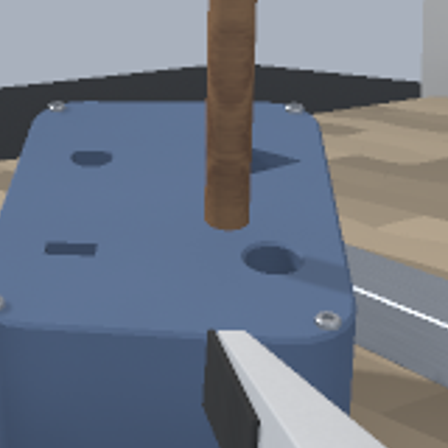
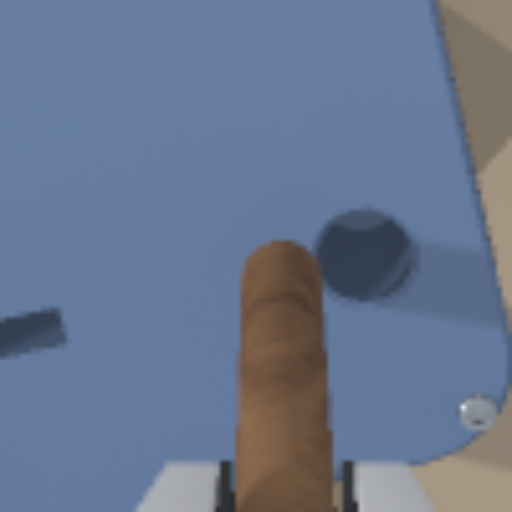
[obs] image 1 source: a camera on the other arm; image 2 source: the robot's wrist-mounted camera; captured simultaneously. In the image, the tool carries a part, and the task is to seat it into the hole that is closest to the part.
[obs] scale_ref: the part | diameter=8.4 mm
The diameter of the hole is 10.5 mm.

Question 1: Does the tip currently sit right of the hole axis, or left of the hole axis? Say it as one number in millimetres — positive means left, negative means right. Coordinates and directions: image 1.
8.7
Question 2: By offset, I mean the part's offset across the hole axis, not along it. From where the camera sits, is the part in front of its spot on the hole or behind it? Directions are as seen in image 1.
behind
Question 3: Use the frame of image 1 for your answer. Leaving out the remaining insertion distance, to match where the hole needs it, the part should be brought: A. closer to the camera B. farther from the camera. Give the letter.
A
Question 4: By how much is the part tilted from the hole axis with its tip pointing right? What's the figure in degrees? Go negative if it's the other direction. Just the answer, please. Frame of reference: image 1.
-1
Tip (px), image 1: [226, 219]
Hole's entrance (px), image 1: [273, 257]
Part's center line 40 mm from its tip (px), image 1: [231, 26]
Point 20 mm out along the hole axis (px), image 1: [275, 165]
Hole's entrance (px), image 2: [365, 259]
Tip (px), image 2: [281, 277]
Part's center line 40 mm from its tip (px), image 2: [284, 463]
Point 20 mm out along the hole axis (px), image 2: [371, 339]
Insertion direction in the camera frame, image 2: [0.00, -0.27, 0.96]
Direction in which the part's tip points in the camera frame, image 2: [-0.02, -0.26, 0.96]
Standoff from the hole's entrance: 6.5 mm
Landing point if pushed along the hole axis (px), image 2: [282, 253]
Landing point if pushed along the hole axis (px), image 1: [226, 247]
